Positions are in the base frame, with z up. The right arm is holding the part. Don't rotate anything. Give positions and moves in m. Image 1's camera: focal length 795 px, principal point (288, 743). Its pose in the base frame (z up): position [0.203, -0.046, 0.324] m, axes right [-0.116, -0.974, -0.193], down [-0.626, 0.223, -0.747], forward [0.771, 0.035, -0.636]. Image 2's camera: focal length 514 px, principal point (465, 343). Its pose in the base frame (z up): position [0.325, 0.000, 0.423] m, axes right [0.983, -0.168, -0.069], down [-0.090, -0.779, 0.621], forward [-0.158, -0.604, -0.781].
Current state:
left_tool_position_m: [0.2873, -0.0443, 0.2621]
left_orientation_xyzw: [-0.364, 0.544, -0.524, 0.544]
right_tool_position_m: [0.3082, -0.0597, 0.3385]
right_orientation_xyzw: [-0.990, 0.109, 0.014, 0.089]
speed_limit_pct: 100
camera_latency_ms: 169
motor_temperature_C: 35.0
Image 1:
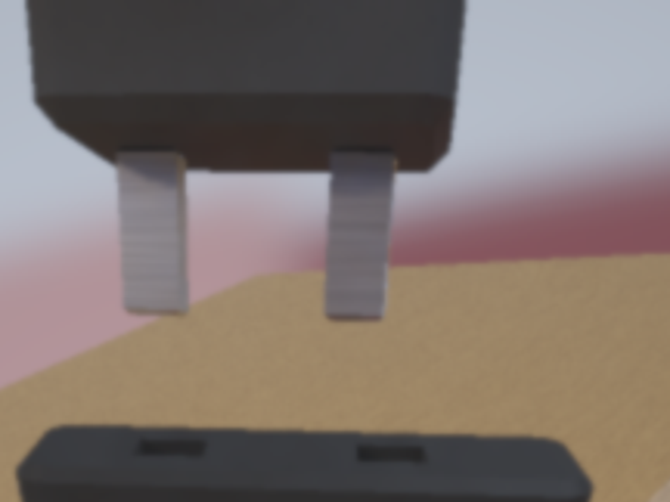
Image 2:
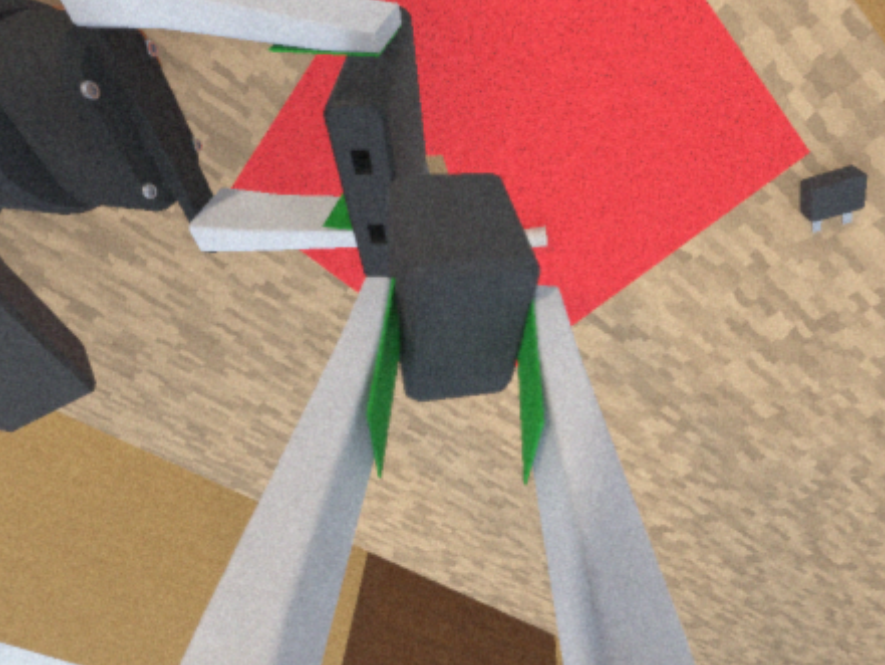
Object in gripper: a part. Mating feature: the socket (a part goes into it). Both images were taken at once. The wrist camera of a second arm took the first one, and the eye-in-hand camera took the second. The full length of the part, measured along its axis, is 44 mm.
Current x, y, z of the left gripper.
[0.2873, -0.0443, 0.2621]

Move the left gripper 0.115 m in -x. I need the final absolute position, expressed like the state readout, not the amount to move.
[0.1723, -0.0443, 0.2621]
